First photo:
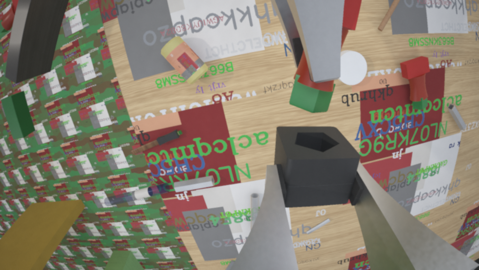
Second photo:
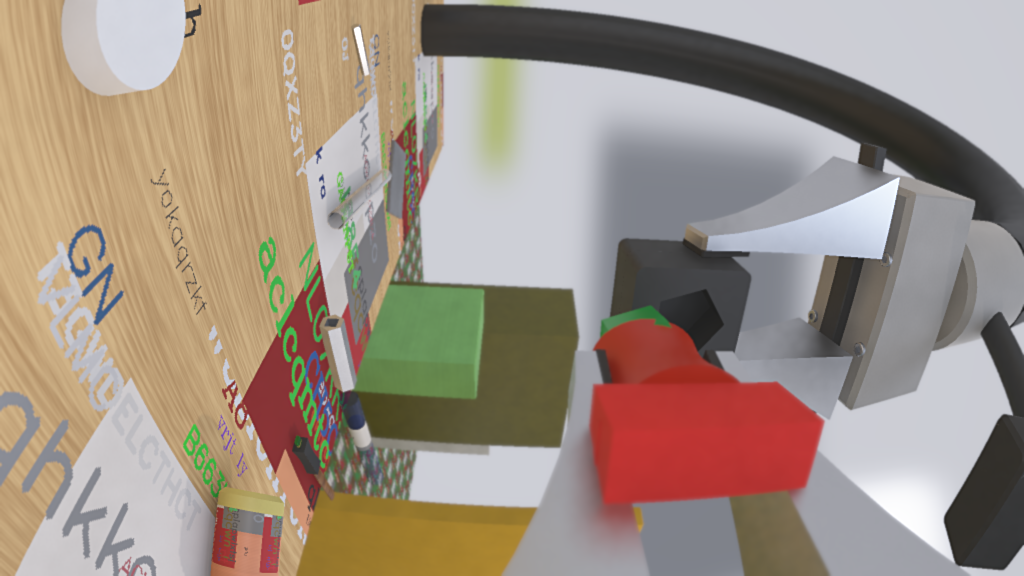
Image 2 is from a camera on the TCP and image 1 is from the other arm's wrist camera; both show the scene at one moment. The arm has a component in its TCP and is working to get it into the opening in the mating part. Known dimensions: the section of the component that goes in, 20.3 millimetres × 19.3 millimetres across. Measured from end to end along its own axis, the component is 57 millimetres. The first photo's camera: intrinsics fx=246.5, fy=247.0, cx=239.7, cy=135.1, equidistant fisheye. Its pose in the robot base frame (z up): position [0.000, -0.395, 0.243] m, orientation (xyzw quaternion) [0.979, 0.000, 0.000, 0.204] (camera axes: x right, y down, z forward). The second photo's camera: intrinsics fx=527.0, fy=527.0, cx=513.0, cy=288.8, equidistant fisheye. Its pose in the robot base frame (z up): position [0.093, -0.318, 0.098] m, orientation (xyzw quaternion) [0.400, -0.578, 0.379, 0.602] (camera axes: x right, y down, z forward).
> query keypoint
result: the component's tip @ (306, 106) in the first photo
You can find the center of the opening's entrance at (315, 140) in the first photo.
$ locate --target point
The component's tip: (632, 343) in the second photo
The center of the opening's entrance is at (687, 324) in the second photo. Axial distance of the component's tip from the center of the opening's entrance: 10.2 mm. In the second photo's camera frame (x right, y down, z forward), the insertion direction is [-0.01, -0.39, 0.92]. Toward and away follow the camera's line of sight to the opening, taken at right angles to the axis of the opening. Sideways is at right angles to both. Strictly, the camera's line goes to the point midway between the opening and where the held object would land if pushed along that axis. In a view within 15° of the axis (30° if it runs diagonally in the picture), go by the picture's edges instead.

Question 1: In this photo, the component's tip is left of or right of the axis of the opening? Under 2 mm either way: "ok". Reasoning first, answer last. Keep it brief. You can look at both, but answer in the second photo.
Tip at (632, 343), opening at (687, 324)
Gap along the axis ≈ 10.2 mm
Pushed straight in, it lands at (624, 325)
Its miss has a component of 56.1 px left
Scale that way ≈ 3.75 px/mm
Offset = 56.1 / 3.75 = 15.0 mm
=> left
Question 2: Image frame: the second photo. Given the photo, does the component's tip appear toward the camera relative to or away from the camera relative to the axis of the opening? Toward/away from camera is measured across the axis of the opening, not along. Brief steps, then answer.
The second photo: tip at (632, 343), opening at (687, 324)
The first photo: tip at (306, 106), opening at (315, 140)
Let g be the gap along the axis, d the offset away from the second photo's camera, and s the offset to the right in the second photo
s ≈ -15.0 mm
In the second photo it looks -3.6 mm out along the axis: 0.55 g + 0.83 d + 0.08 s = -3.6
In the first photo it looks 16.1 mm out along the axis: 0.91 g - 0.34 d - 0.24 s = 16.1
Solving: g = 10.1 mm, d = -9.6 mm
=> toward
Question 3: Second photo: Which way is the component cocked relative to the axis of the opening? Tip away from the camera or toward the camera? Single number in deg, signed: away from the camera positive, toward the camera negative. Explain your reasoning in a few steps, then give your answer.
Tip at (632, 343)
50 mm back along its center line: (704, 441)
If it were straight, that would be at (691, 487)
The difference has a component of 30.4 px toward the camera
At about 4.06 px/mm, that's 30.4 / 4.06 = 7.5 mm
Its back end leans asin(7.5 / 50) = 9° that way, so its tip points away from the camera
=> 9
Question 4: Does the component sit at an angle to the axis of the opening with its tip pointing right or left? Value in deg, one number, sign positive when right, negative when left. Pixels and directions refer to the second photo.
-6
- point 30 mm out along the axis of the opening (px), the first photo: (323, 73)
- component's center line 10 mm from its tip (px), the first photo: (312, 86)
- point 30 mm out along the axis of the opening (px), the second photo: (727, 385)
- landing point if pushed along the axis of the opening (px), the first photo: (304, 125)
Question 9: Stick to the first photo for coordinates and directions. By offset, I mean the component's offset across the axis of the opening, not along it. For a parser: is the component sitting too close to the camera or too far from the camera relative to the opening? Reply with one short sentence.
It is too far from the camera.
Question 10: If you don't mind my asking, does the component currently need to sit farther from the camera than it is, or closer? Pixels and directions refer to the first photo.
closer
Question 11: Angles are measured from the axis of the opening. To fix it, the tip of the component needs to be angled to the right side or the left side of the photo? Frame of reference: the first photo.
It needs to be angled to the right side.
